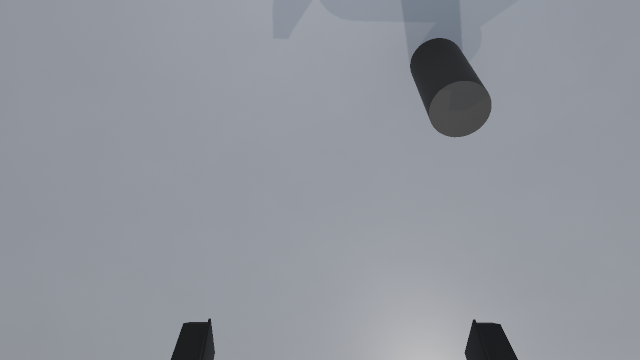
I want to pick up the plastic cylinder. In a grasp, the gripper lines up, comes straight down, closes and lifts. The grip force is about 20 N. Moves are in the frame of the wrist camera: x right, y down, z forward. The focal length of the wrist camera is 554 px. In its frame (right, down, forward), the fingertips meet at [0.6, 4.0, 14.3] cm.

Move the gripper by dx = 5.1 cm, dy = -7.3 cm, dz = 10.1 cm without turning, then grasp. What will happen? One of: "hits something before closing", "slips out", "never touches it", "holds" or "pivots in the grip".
holds

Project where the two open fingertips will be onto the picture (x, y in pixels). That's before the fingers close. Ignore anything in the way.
[373, 105] and [522, 107]
